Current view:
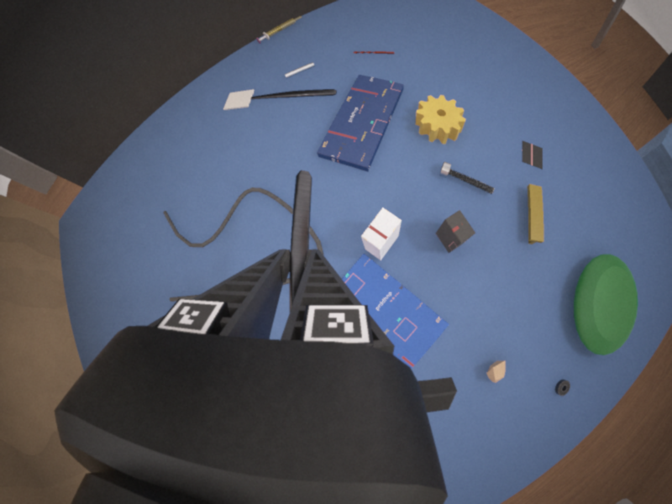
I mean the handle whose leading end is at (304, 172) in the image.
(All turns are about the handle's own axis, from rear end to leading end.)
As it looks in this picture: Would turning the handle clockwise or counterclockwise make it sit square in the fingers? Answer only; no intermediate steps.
counterclockwise
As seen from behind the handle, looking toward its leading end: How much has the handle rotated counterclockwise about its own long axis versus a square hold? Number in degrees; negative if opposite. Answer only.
-21
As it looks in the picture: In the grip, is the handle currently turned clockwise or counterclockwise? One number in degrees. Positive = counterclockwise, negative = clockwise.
-21
